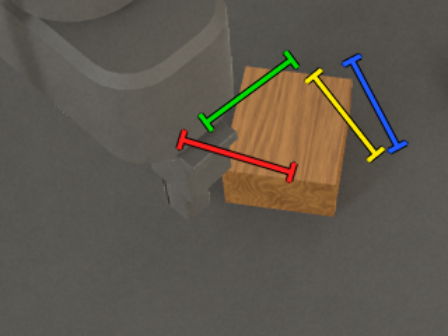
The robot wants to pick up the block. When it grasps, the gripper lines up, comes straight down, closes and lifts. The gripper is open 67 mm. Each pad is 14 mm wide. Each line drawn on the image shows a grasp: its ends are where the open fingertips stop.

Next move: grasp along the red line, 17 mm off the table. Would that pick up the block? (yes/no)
no
